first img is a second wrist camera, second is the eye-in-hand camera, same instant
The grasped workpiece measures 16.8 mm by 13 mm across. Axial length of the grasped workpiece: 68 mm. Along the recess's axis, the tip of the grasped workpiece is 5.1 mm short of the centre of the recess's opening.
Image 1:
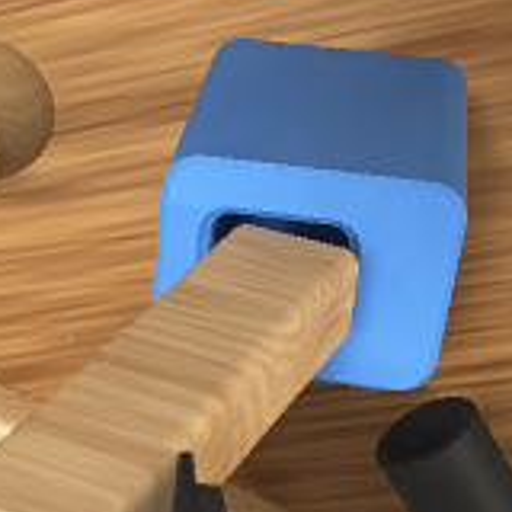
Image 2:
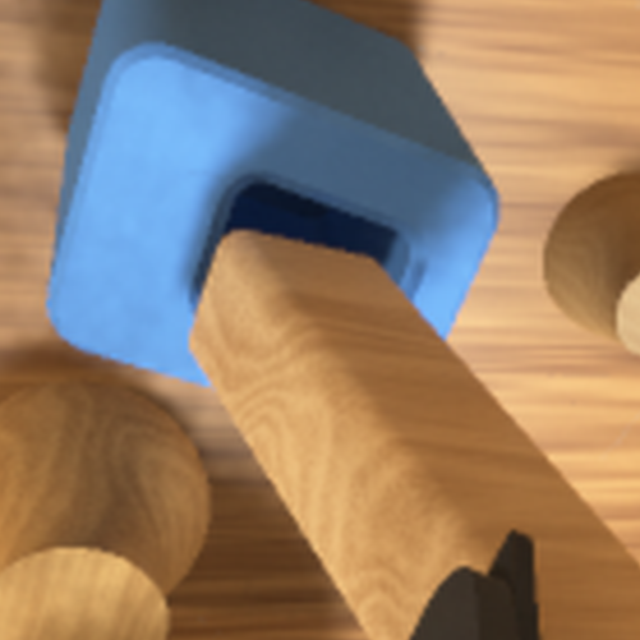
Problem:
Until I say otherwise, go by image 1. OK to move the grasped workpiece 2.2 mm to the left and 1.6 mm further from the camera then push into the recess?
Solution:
Not yet. Swing the grasped workpiece's back end 17° to the right, pivoting on its tip. Then make that move, and slide it straight in.

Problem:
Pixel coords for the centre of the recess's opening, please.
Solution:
(274, 273)

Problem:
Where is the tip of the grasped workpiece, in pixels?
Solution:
(290, 283)

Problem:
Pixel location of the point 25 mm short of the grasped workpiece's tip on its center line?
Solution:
(205, 371)

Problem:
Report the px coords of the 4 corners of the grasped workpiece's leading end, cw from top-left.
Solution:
(232, 220), (361, 251), (346, 346), (224, 313)

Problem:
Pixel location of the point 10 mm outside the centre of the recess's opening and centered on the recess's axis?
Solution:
(265, 309)

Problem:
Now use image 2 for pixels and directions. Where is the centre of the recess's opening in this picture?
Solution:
(309, 279)

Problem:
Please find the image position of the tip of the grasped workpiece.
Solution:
(286, 308)

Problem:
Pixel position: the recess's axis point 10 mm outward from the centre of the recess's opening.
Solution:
(321, 324)

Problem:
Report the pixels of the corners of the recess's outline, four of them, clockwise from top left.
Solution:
(243, 178), (422, 243), (368, 370), (197, 315)

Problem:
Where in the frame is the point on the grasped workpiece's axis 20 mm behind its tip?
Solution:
(374, 426)

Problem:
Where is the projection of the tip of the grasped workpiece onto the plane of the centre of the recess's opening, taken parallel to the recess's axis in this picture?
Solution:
(281, 285)

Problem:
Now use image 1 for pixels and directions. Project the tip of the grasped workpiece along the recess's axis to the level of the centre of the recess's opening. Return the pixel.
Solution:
(293, 265)
